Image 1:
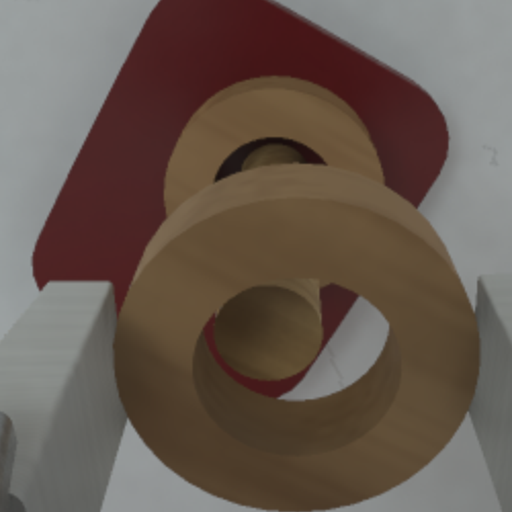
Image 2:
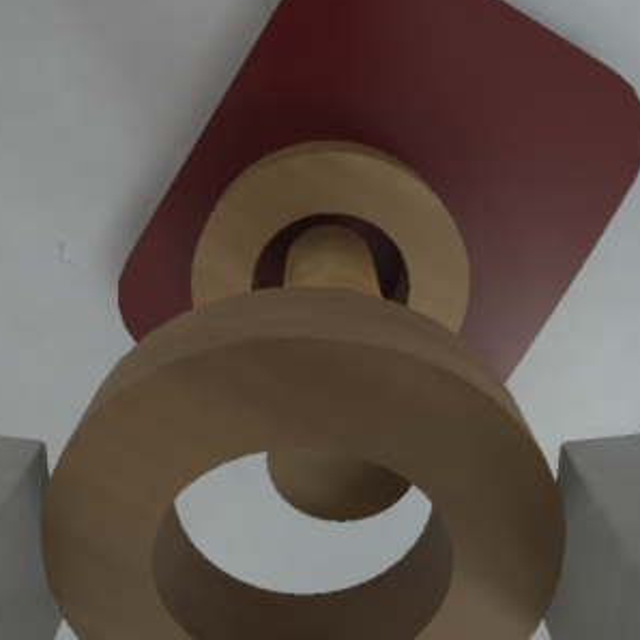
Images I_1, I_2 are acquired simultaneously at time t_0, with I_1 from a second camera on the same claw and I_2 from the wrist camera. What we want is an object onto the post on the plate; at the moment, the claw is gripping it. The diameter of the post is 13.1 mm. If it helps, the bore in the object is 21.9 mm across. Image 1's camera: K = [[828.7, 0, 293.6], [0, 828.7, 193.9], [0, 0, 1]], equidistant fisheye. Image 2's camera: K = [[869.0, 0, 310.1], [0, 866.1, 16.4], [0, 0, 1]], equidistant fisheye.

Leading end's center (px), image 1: (296, 322)
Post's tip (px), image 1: (268, 334)
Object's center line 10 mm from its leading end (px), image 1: (297, 366)
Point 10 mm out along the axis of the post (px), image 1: (266, 378)
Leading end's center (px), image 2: (303, 496)
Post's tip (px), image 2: (343, 460)
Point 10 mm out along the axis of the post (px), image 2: (348, 522)
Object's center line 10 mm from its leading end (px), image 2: (302, 563)
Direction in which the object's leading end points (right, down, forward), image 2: [0.00, 0.00, 1.00]
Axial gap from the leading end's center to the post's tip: 0.0018 m
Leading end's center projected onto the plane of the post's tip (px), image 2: (303, 485)
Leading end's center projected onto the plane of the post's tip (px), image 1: (296, 314)
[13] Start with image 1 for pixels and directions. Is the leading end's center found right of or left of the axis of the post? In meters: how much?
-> Right, 0.0033 m
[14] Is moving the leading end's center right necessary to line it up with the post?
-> No
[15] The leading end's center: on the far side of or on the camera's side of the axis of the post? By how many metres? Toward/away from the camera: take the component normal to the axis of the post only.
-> Camera's side, 0.0027 m
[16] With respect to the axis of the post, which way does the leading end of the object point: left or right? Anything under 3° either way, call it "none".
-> none
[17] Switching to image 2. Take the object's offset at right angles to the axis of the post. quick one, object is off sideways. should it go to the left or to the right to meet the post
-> to the right
